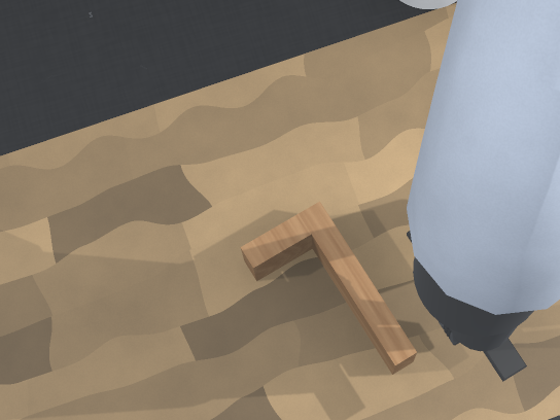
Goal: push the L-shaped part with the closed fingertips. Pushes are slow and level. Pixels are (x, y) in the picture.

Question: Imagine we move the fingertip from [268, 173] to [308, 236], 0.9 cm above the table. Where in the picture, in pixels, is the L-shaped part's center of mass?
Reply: [334, 277]

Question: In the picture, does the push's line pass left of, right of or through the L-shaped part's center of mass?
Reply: Through it

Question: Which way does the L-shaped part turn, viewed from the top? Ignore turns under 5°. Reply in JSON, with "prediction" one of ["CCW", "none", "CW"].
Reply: {"prediction": "none"}
